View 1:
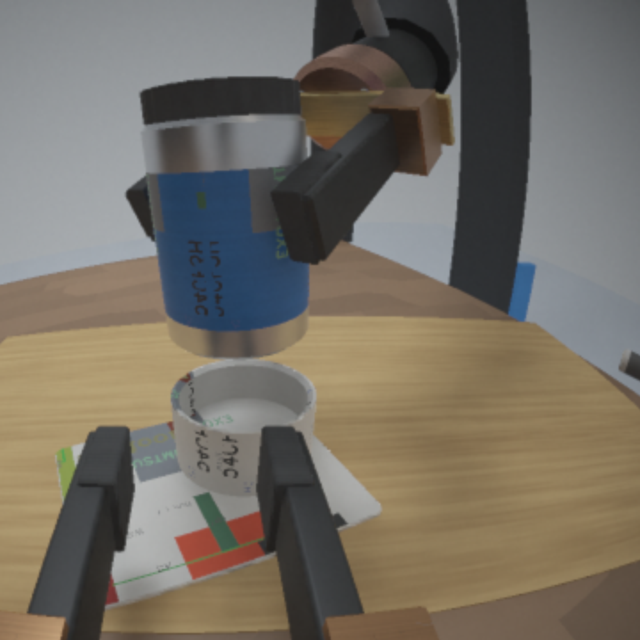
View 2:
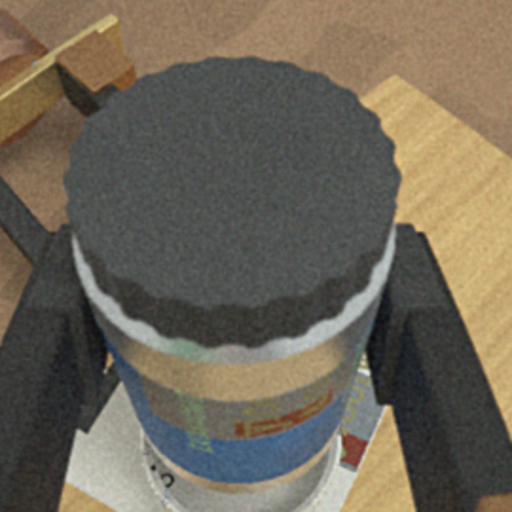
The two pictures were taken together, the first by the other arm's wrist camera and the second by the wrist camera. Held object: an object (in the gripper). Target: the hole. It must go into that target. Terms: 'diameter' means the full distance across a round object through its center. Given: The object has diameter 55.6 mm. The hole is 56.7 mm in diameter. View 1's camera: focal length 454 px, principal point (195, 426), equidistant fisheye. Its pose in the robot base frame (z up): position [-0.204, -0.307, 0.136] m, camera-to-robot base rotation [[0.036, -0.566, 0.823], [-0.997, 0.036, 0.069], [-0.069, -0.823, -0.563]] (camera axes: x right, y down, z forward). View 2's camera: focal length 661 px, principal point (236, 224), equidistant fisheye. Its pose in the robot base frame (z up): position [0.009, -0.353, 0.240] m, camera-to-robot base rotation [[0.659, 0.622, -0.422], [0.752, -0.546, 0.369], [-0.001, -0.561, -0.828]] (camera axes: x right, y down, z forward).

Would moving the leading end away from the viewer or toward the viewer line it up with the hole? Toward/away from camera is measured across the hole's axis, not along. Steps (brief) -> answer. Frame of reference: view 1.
View 1: leading end at (238, 328), hole at (243, 390)
View 2: leading end at (240, 397), hole at (240, 437)
Let g be the gap along the axis, d the offset away from view 1's camera, and s the offset to the right in view 1
s ≈ -1.6 mm
In view 1 it looks 25.0 mm out along the axis: 0.87 g + 0.5 d = 25.0
In view 2 it looks 10.8 mm out along the axis: 0.27 g - 0.74 d - 0.62 s = 10.8
Solving: g = 30.1 mm, d = -2.3 mm
Answer: away

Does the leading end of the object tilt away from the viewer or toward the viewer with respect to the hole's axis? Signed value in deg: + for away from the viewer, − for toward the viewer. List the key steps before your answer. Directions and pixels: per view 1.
If it were straight, the object would be seen about 68° from end-on
It's seen about 64° from end-on
Its top leans 68 - 64 = 4° toward the viewer, so its leading end points away from the viewer
Answer: 4

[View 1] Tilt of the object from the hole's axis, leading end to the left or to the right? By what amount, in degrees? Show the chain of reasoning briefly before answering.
Leading end at (238, 328)
50 mm back along its center line: (229, 203)
If it were straight, that would be at (233, 202)
The difference has a component of 3.4 px to the left
At about 2.81 px/mm, that's 3.4 / 2.81 = 1.2 mm
Its top leans asin(1.2 / 50) = 1° that way, so its leading end points to the right
Answer: right, 1 degree

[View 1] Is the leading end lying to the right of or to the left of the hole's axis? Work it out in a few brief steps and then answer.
Leading end at (238, 328), hole at (243, 390)
Gap along the axis ≈ 30.2 mm
Pushed straight in, it lands at (239, 393)
Its miss has a component of 3.7 px to the left
Scale that way ≈ 2.31 px/mm
Offset = 3.7 / 2.31 = 1.6 mm
Answer: left
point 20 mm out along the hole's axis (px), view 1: (242, 348)
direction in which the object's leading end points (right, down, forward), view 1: [0.10, 0.79, 0.61]
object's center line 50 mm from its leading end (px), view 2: (236, 304)
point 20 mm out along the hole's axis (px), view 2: (241, 418)
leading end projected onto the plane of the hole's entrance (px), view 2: (240, 428)

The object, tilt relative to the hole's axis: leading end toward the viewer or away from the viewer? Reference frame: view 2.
toward

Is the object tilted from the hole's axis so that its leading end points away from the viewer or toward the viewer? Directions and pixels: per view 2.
toward
